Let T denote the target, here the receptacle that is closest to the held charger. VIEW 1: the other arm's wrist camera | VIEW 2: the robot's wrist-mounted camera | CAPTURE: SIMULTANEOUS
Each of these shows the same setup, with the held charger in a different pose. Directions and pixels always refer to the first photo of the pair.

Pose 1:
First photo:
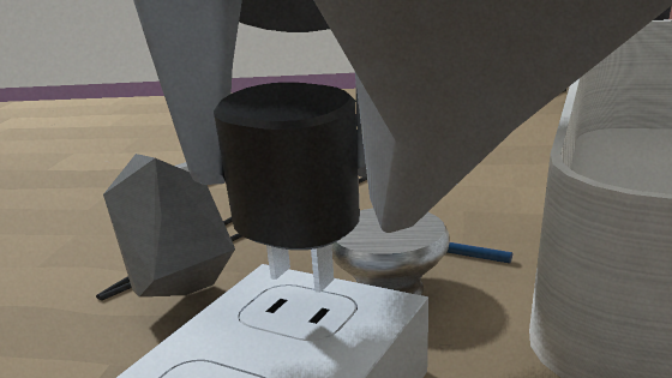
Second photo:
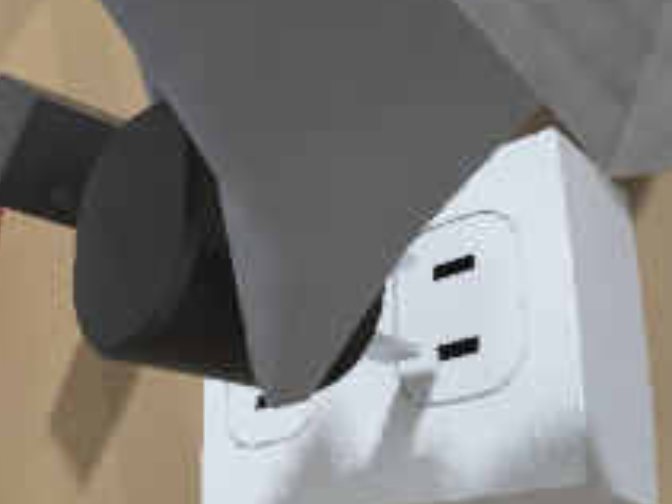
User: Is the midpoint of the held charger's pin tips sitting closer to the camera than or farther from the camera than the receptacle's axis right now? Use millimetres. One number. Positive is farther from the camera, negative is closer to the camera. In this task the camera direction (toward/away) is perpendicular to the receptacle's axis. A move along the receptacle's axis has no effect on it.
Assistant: -3
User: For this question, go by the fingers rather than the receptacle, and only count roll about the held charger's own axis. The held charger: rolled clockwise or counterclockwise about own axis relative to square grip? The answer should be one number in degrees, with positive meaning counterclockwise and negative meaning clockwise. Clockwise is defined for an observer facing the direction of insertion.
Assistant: -29.1
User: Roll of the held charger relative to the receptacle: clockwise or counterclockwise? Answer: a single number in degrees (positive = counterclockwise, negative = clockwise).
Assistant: -2.8
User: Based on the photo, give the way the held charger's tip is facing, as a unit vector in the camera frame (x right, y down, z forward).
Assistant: [0.08, 0.80, 0.60]
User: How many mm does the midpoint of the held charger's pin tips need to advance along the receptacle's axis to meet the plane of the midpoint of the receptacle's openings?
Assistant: 10 mm

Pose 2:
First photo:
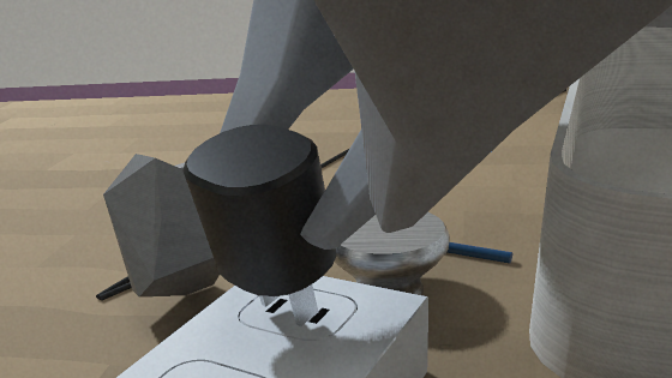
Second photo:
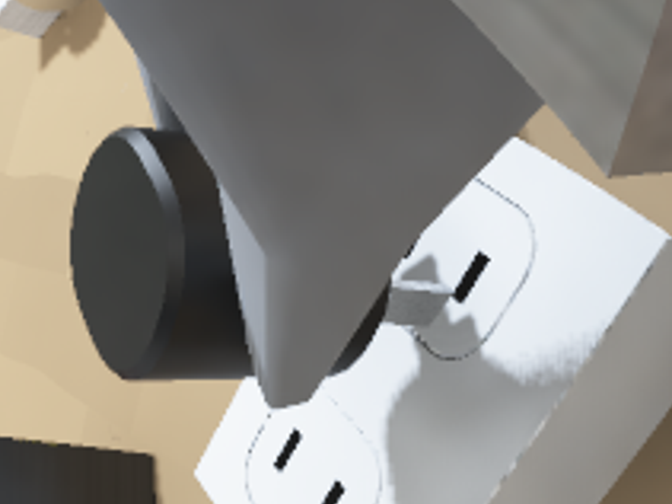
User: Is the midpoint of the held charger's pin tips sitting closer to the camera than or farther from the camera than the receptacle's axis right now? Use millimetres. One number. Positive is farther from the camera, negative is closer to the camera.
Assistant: -3
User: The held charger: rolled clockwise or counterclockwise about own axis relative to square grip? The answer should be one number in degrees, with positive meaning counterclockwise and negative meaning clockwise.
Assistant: 0.7
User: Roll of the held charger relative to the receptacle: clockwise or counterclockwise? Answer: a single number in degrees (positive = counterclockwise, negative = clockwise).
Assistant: -15.9
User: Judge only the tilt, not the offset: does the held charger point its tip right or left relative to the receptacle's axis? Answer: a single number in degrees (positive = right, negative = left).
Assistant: 6.3
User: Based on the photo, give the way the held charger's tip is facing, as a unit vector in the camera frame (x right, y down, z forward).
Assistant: [0.17, 0.72, 0.67]
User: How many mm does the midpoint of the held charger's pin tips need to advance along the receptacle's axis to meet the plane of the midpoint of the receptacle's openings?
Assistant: 2 mm
